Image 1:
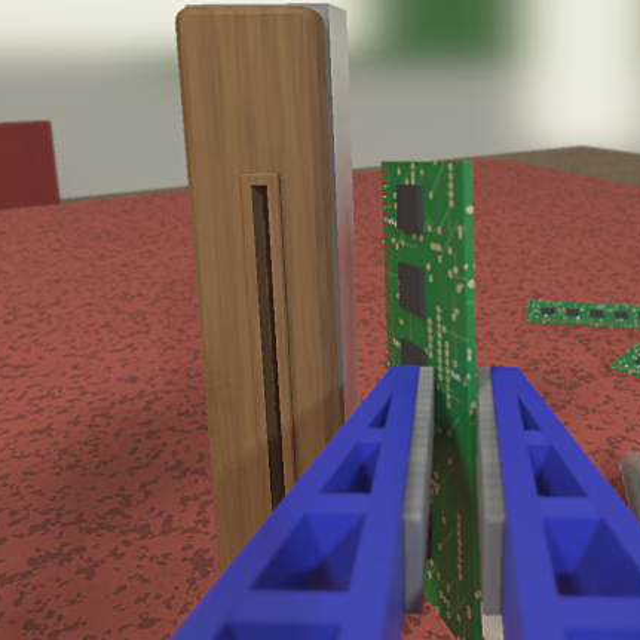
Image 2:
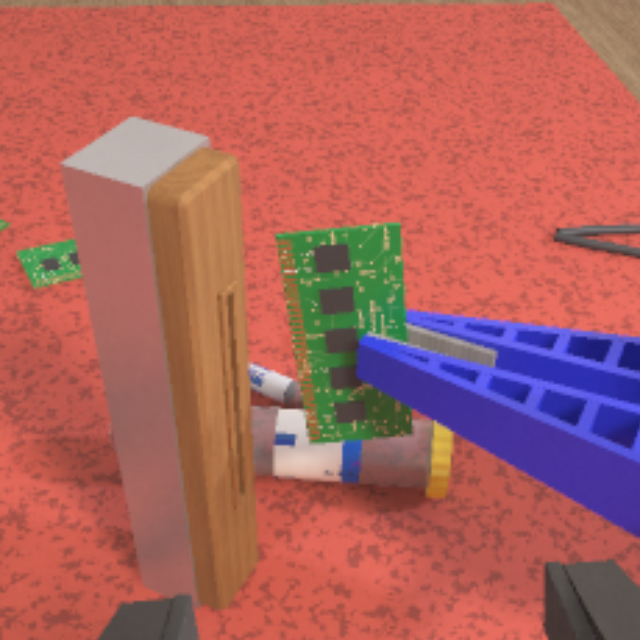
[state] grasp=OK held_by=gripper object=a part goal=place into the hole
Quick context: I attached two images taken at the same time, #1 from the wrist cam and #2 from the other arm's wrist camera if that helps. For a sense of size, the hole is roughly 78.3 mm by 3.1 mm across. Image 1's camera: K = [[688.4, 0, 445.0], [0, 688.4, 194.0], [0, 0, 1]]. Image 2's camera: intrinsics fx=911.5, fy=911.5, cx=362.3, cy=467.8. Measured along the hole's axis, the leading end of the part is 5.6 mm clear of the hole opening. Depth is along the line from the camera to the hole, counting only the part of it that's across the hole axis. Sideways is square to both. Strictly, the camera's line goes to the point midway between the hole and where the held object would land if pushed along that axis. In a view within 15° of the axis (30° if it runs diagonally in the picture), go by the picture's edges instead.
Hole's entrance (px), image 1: (270, 372)
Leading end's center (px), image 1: (390, 358)
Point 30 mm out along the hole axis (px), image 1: (221, 455)
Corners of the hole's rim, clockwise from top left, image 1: (251, 186), (267, 186), (287, 539), (273, 539)
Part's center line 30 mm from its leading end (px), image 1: (459, 407)
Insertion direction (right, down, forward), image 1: [0.02, -0.20, 0.98]
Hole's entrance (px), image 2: (236, 406)
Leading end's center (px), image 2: (294, 348)
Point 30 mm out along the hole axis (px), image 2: (329, 439)
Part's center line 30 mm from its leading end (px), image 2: (392, 339)
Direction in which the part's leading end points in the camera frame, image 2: [-1.00, 0.09, 0.03]
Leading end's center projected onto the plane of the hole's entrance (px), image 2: (277, 343)
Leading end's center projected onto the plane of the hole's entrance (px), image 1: (393, 346)
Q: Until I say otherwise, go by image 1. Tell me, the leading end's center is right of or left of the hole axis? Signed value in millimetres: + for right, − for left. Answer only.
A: 21.0
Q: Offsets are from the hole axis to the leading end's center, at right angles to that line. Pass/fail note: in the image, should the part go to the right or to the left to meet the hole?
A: To the left
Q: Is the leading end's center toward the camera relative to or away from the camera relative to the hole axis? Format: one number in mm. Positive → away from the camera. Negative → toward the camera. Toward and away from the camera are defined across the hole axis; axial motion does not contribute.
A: -15.3
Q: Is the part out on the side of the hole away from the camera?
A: No
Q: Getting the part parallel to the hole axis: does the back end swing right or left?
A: Left
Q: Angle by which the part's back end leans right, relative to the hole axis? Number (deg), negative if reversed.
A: 21.2
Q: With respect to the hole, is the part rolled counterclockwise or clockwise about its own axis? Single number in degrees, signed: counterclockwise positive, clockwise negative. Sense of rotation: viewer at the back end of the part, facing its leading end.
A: -0.8
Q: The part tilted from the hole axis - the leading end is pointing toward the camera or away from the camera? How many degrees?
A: Away, 18.6°
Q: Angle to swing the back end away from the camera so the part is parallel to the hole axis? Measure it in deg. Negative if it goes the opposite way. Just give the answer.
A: 18.6
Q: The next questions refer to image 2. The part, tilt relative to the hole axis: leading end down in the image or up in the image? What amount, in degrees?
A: Down, 23.9°
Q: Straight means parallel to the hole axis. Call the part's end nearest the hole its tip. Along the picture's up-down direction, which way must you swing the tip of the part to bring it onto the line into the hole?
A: Upward
